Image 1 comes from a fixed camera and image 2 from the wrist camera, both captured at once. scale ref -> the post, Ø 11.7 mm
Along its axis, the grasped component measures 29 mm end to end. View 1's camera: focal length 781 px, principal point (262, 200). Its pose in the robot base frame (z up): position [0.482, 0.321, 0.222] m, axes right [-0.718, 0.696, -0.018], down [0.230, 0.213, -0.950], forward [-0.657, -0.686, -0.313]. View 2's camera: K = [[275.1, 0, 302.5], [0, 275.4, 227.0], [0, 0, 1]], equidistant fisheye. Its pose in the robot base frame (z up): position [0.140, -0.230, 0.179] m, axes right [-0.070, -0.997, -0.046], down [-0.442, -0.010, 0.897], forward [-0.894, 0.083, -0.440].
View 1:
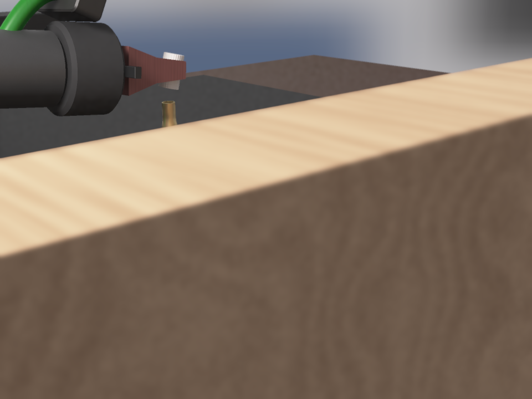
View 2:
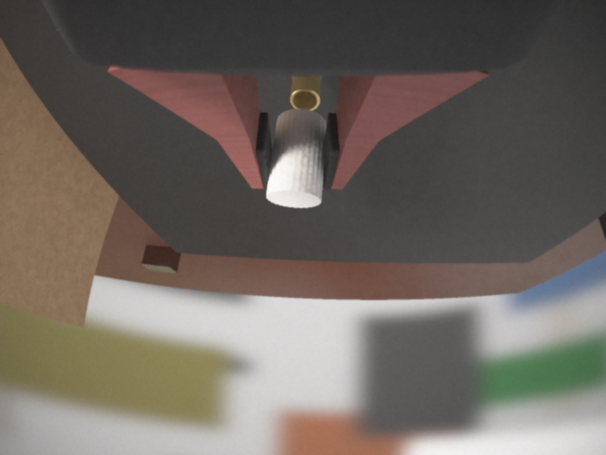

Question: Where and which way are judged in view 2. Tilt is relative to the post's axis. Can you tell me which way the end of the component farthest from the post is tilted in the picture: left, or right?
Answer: Left
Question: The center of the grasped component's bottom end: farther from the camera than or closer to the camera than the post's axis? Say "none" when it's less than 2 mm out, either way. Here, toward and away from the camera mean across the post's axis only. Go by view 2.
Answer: none
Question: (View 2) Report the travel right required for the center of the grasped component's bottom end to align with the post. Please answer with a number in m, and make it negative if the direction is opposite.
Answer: 0.0006
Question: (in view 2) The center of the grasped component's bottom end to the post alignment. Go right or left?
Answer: Right
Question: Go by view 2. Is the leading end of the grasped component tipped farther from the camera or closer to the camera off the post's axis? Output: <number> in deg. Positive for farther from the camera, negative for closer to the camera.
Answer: -14
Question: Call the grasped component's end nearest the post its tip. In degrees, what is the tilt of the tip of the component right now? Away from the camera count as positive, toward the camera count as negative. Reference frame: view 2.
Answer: -14°
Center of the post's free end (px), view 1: (168, 102)
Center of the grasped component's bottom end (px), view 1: (168, 87)
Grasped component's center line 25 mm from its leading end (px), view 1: (173, 59)
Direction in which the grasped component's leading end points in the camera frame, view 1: [-0.19, 0.96, 0.19]
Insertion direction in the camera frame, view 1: [0.02, 0.95, 0.31]
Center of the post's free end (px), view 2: (304, 101)
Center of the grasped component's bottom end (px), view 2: (301, 122)
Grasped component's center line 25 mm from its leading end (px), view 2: (295, 187)
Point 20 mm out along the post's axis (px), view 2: (302, 136)
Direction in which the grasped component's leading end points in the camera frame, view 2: [0.08, -0.97, 0.21]
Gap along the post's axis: 0.0127 m
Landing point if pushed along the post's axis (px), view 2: (303, 101)
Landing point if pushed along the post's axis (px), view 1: (169, 102)
